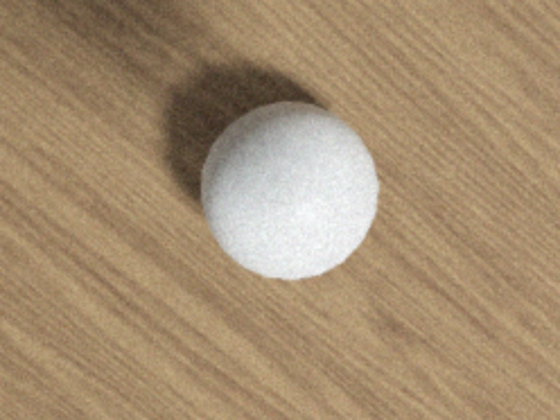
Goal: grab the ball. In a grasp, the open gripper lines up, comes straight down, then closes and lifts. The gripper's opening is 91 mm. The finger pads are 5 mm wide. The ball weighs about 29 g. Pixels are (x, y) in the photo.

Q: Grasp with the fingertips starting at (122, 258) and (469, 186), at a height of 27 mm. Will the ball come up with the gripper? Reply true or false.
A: true
